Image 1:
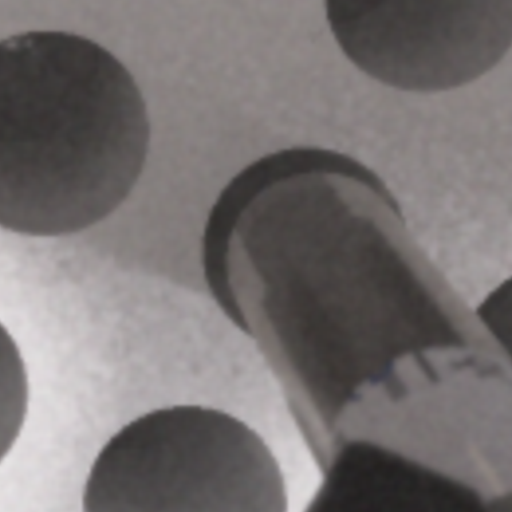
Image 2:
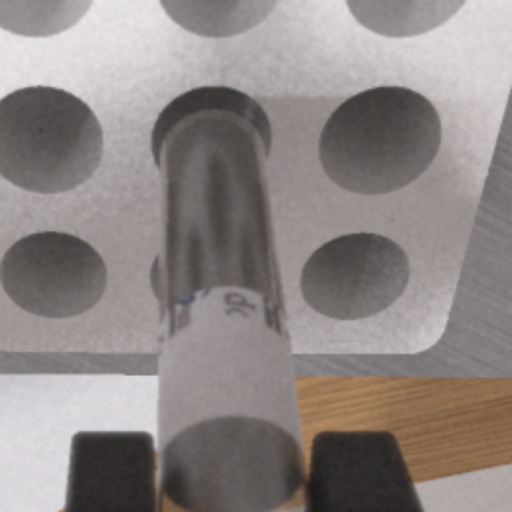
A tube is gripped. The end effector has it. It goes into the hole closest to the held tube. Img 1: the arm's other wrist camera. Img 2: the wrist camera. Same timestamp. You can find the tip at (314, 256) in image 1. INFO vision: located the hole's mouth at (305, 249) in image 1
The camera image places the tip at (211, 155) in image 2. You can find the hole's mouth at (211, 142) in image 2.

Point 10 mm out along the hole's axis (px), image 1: (325, 274)
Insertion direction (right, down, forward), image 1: [-0.04, -0.07, 1.00]
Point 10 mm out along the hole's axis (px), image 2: (213, 172)
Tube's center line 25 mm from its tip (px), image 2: (216, 232)
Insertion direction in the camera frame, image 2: [0.02, -0.74, 0.67]
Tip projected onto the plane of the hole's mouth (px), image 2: (211, 143)
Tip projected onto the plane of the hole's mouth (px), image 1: (306, 247)

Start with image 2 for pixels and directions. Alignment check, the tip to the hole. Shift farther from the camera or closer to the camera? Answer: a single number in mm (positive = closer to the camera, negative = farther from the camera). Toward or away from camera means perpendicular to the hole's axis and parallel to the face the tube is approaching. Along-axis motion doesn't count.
0

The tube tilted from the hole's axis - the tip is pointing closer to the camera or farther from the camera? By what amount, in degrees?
3° farther

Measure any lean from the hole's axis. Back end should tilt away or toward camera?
away
